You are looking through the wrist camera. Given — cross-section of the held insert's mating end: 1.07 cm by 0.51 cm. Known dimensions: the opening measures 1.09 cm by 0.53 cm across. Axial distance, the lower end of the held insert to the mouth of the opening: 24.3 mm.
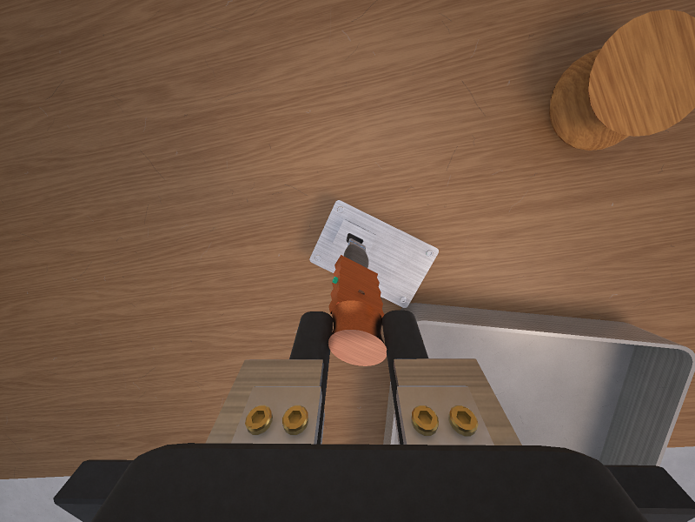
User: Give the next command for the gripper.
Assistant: Tilt the held insert's rear end 3 degrees to the left and 18 degrees toward the top of the picture, pivoting on its tip. Roll it 5 degrees anticlockwise, as seen from its rear end. Move the held insert 2.5 mm to the left. Then slide it straight in.
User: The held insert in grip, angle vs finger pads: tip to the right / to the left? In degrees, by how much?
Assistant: 0 degrees
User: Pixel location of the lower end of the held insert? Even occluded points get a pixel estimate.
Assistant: [355, 245]
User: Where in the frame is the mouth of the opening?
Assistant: [354, 240]
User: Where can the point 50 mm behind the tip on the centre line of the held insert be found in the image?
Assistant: [356, 296]
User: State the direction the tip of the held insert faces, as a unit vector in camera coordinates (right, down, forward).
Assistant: [0.02, -0.48, 0.88]
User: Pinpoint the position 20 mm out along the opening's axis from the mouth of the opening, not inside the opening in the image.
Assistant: [352, 243]
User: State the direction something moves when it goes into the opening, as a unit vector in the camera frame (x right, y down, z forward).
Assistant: [0.09, -0.18, 0.98]
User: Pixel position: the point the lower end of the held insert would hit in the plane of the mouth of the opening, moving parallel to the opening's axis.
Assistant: [357, 241]
